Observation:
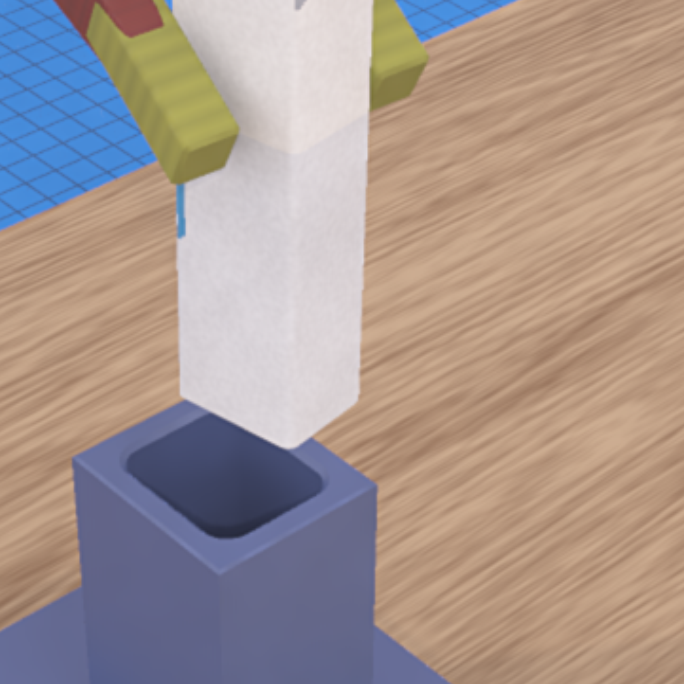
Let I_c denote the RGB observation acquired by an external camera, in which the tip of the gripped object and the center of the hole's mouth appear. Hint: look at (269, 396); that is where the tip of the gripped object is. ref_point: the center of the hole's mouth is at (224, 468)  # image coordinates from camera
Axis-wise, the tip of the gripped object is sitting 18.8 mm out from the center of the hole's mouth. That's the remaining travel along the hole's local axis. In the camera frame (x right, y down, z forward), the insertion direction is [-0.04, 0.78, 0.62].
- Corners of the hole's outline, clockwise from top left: (114, 456), (224, 399), (334, 480), (223, 542)
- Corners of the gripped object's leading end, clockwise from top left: (175, 394), (249, 343), (363, 398), (290, 452)
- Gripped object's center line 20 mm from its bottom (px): (270, 249)
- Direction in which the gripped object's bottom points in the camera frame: [-0.06, 0.80, 0.60]
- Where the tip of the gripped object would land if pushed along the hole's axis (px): (270, 519)

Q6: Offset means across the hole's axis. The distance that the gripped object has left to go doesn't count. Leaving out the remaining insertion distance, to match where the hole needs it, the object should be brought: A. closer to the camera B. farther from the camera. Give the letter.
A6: B

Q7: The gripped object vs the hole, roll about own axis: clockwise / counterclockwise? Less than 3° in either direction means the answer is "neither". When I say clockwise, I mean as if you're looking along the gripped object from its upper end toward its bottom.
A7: Counterclockwise

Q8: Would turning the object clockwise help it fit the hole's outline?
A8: Yes.

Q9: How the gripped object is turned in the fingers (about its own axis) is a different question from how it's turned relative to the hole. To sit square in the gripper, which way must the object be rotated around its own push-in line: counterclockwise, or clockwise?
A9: It must be rotated clockwise, by 19 degrees.

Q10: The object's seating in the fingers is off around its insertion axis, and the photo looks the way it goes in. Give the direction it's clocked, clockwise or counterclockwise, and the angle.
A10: counterclockwise, 19°

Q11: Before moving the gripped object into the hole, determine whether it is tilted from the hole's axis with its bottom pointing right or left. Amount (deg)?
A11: 1° left

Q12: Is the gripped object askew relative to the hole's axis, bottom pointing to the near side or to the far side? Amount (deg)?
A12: 2° to the near side

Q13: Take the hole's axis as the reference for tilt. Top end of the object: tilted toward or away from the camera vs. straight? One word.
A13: away
